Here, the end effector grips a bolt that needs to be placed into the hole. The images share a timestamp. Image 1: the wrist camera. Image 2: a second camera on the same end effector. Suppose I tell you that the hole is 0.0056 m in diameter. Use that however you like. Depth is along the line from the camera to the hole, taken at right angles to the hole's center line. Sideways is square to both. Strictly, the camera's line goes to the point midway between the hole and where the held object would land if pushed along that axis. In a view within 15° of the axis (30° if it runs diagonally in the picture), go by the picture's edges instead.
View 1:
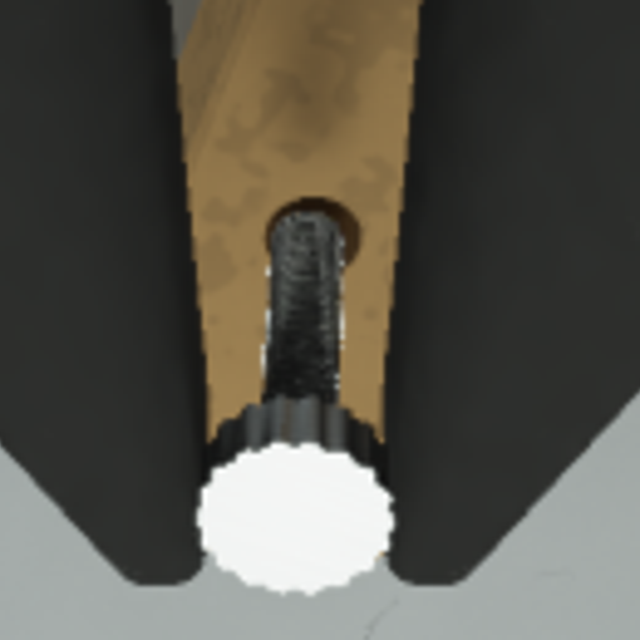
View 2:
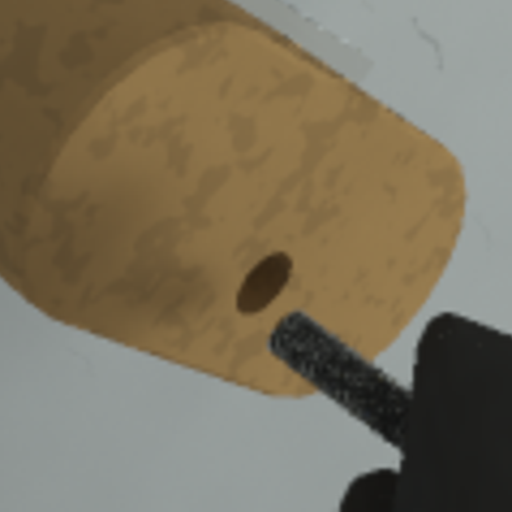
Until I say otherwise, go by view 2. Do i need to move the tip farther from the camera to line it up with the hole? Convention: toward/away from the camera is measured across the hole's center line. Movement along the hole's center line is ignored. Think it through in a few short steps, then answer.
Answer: View 2: tip at (284, 330), hole at (264, 283)
View 1: tip at (307, 238), hole at (313, 238)
Let g be the gap along the axis, d the offset away from view 2's camera, and s the offset downward in view 2
s ≈ 1.8 mm
In view 2 it looks 3.2 mm out along the axis: 0.87 g + 0.49 d = 3.2
In view 1 it looks -0.3 mm across the axis (right is positive): -0.47 d - 0.88 s = -0.3
Solving: g = 5.2 mm, d = -2.7 mm
Answer: yes
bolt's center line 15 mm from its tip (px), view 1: (299, 409)
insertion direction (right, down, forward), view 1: [0.00, -0.71, 0.70]
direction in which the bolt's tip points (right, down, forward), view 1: [0.03, -0.75, 0.66]
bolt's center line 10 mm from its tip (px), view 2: (389, 409)
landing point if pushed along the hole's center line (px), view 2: (235, 291)
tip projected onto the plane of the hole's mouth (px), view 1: (307, 190)
